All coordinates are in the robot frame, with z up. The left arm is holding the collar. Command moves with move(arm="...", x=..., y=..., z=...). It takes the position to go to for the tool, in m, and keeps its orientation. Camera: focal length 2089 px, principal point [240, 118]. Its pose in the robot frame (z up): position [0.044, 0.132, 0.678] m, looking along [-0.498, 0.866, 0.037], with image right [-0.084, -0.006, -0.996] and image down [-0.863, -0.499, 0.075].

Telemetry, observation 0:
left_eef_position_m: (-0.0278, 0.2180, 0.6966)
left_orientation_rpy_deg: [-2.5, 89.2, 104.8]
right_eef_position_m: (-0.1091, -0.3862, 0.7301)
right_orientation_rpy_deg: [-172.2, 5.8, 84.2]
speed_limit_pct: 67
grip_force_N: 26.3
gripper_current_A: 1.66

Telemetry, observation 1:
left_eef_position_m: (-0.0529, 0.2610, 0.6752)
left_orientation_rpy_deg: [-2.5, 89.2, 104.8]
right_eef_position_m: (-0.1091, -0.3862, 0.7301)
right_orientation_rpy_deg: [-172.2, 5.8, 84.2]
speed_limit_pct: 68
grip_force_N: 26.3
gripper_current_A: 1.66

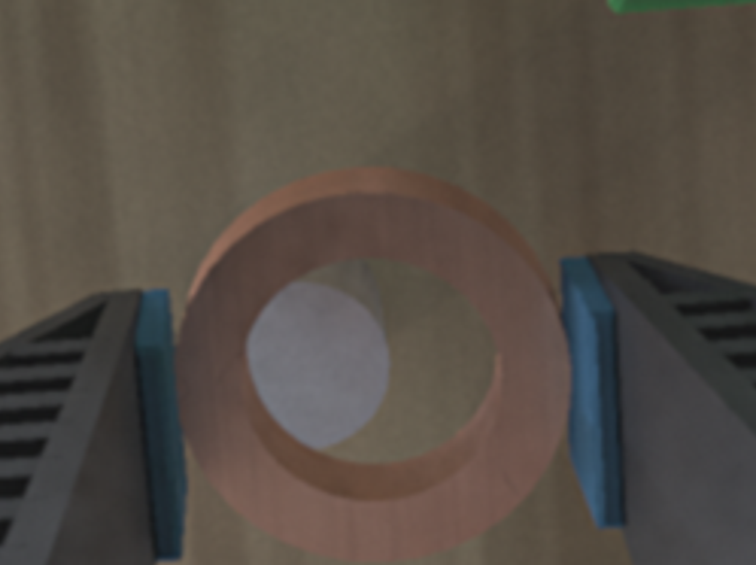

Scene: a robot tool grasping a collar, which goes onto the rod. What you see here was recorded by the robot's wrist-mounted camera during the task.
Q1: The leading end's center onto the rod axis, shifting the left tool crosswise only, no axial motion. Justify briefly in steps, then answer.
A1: Now at (-0.0529, 0.2610, 0.6752)
Move by (-0.0094, -0.0029, 0.0060)
x: -0.0529 - 0.0094 = -0.0623
y: 0.2610 - 0.0029 = 0.2581
z: 0.6752 + 0.0060 = 0.6812
=> move(arm="left", x=-0.0623, y=0.2581, z=0.6812)
